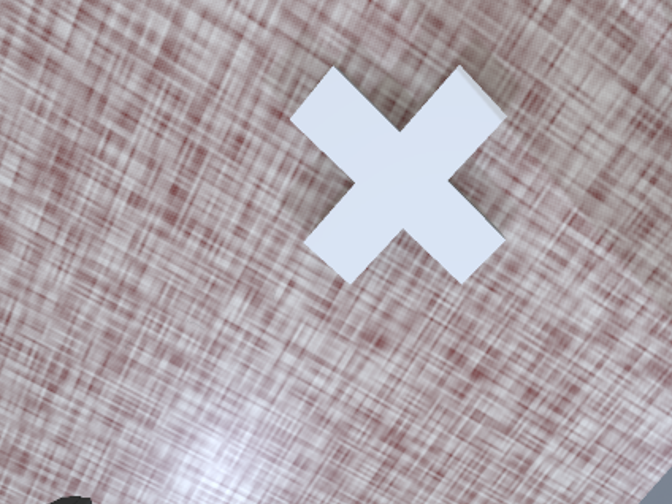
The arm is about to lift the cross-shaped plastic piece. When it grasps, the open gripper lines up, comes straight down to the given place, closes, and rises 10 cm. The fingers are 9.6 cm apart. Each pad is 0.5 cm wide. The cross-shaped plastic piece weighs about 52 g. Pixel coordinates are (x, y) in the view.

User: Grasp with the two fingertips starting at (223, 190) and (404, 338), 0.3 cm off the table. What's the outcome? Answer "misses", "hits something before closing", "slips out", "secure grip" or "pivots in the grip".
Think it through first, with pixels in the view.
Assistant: Way in: clear.
Between the pads: nothing. They close 0.4 cm to the side of it.
Answer: misses
